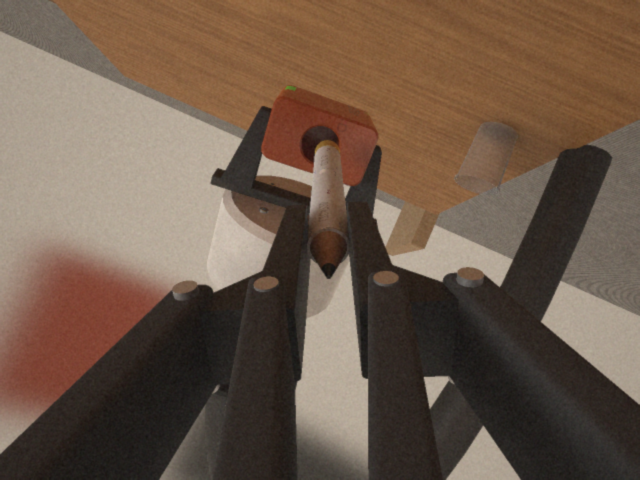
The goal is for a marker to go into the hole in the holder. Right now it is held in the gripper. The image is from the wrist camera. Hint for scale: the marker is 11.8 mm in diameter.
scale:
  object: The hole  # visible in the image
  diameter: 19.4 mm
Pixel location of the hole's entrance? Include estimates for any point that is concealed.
(320, 145)
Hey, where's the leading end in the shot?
(327, 151)
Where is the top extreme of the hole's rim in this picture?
(320, 126)
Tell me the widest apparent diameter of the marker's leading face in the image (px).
20 px
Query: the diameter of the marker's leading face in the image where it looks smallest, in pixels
20 px
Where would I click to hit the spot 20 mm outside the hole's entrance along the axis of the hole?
(319, 156)
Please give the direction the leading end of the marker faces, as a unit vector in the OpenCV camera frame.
[0.01, -0.46, 0.89]
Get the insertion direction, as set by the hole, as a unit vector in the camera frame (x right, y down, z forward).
[0.01, -0.45, 0.89]
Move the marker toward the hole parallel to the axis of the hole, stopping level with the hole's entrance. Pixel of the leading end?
(327, 145)
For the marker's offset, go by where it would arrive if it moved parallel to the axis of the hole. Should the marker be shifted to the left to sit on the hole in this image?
Yes
